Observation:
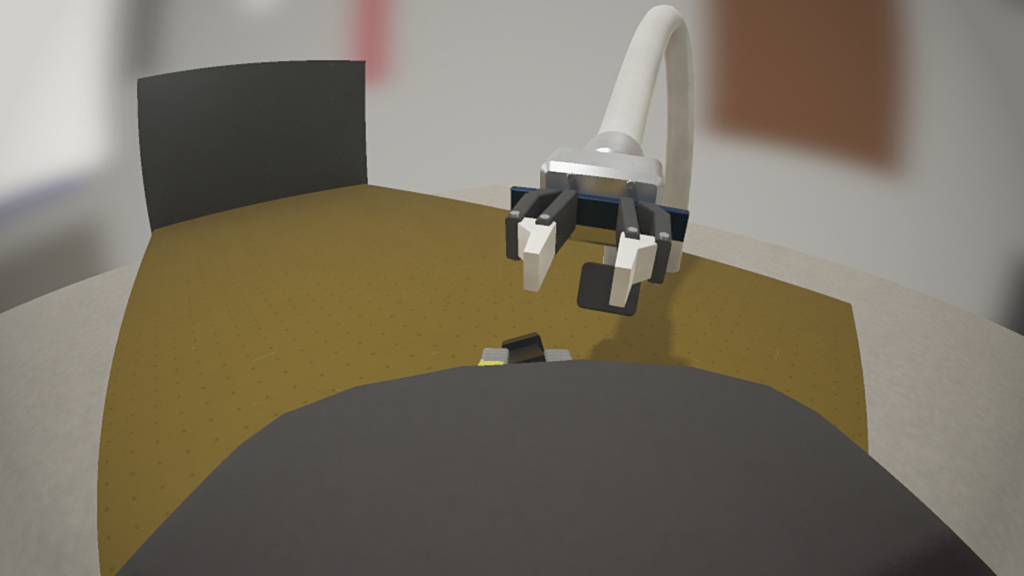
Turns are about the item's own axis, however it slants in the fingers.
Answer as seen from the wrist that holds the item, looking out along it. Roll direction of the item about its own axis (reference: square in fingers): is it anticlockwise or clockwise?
anticlockwise
